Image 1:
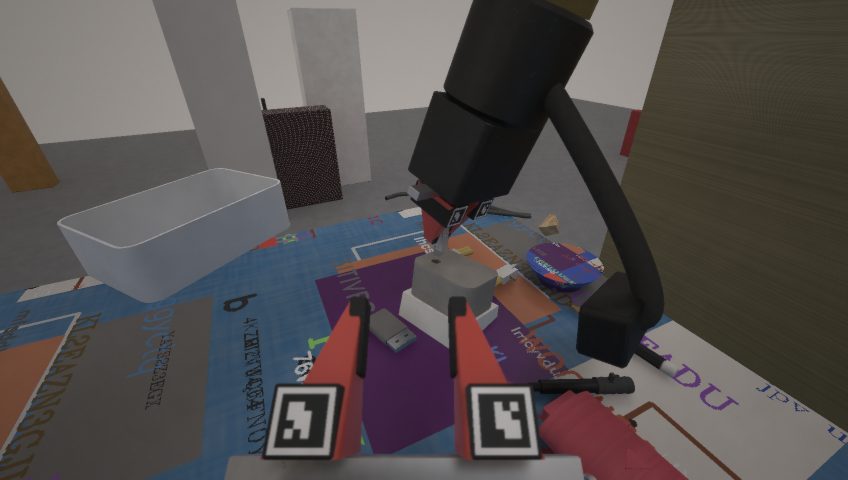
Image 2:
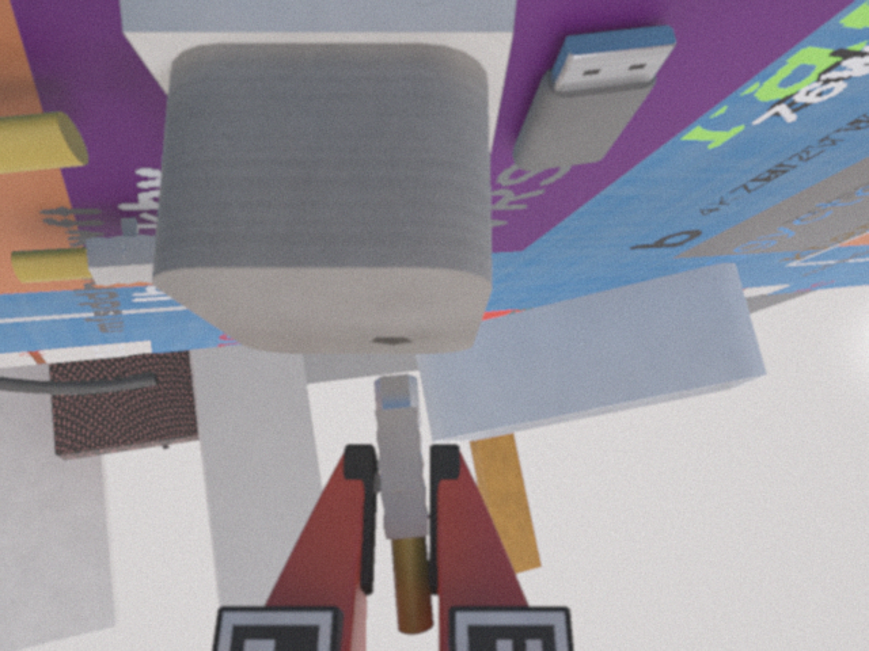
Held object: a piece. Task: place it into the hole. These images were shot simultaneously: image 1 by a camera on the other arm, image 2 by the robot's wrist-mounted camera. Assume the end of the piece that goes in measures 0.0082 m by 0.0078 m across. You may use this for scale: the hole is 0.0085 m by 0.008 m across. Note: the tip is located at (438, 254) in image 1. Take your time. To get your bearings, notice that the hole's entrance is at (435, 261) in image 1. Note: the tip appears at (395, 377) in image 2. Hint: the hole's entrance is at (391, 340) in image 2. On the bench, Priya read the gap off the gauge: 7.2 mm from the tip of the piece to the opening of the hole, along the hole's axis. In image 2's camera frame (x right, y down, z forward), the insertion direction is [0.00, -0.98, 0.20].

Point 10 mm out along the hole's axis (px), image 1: (437, 250)
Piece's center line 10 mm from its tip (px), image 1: (438, 243)
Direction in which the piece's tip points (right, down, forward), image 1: [-0.05, 0.89, 0.44]
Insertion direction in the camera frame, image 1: [-0.11, 0.92, 0.38]
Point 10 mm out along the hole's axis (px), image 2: (390, 393)
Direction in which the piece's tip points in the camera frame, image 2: [-0.09, -0.98, 0.19]
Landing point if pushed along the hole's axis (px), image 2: (395, 338)
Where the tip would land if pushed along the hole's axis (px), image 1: (436, 262)
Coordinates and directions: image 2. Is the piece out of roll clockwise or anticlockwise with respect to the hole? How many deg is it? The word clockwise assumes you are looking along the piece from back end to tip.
0°
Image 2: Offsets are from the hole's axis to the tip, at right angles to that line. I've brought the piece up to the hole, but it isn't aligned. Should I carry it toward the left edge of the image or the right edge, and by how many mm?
The left edge, 1 mm
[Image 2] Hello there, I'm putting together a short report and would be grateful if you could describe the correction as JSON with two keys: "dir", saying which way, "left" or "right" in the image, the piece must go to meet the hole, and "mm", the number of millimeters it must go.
{"dir": "left", "mm": 1}
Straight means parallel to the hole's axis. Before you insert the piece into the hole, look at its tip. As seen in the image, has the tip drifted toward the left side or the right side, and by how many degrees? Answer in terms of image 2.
The left side, 5 degrees
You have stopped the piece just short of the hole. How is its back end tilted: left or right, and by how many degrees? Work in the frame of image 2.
Right, 5°
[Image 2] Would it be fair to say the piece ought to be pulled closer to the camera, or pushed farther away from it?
pushed
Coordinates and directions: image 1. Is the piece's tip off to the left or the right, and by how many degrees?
The right, 3°
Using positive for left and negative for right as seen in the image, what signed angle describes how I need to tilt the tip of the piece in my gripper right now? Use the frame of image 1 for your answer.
3°
